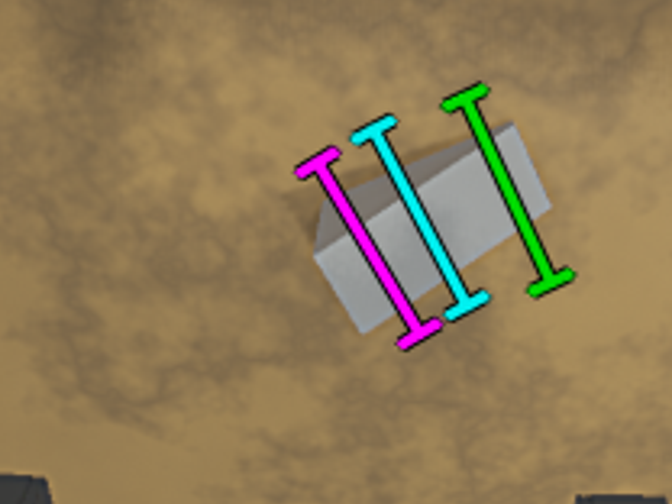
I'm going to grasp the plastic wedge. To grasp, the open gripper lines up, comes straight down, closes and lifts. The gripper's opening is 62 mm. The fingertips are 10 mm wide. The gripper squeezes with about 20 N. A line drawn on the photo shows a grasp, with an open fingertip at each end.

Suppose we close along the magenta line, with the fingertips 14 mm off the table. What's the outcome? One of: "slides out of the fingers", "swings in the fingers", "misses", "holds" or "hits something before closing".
holds
